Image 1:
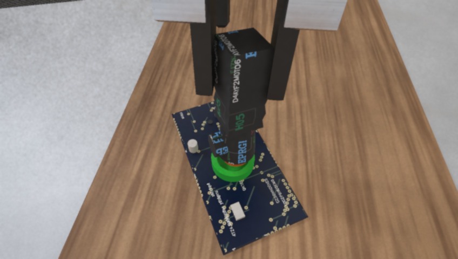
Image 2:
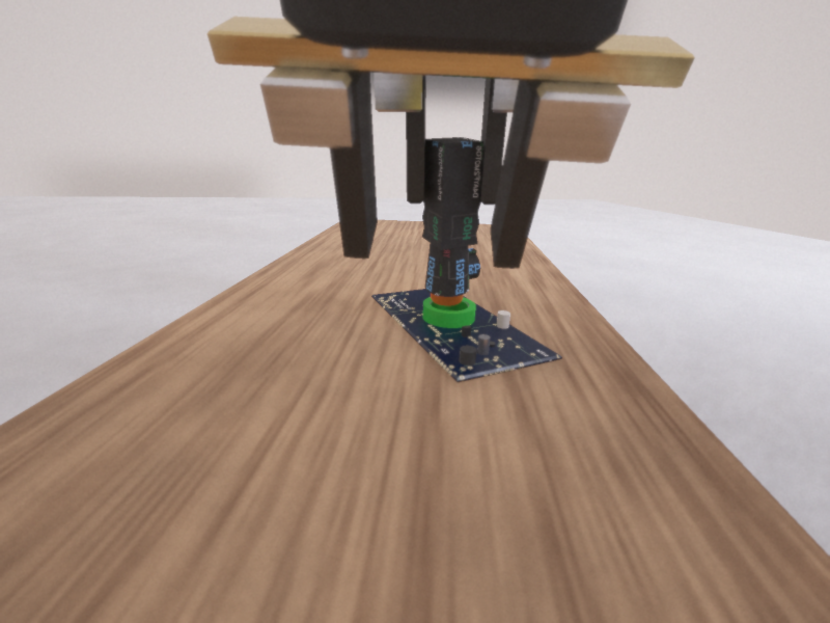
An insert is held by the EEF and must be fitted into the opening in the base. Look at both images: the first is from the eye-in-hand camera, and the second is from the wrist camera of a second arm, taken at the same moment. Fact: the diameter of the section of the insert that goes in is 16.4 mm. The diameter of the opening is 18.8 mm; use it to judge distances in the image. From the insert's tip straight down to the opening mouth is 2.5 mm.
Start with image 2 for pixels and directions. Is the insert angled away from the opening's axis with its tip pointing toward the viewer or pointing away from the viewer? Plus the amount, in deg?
Away, 8°
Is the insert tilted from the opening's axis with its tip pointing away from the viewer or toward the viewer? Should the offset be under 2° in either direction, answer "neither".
Away
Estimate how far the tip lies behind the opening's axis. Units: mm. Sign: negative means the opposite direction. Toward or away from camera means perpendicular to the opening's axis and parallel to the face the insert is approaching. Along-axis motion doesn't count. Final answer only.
1
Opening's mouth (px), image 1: (232, 156)
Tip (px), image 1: (235, 155)
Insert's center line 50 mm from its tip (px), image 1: (240, 90)
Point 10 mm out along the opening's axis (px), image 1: (233, 148)
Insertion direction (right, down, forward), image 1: [0.01, 0.58, 0.81]
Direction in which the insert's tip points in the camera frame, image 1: [-0.03, 0.69, 0.73]
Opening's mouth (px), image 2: (449, 303)
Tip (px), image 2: (446, 298)
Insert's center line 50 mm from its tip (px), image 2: (451, 199)
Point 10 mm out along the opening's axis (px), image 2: (450, 285)
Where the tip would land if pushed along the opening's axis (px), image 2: (446, 303)
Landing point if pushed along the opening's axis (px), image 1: (235, 157)
